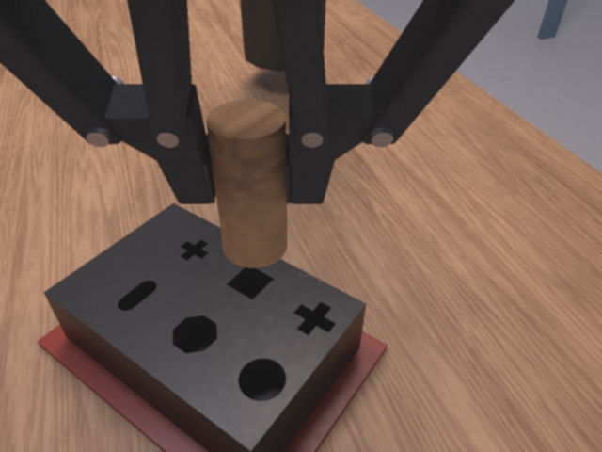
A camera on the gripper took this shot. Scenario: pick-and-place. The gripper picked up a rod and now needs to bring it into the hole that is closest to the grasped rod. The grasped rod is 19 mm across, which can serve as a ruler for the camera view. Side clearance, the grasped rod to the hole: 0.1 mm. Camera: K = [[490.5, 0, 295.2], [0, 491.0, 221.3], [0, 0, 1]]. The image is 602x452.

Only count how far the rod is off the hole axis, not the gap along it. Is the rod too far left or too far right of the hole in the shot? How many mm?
Right, 1.2 mm
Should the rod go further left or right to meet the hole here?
left
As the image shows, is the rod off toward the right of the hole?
Yes
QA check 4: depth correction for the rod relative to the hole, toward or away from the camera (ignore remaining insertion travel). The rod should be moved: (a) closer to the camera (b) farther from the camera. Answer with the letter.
b
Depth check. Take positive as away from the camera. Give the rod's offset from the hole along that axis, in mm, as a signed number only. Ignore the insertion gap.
-2.2
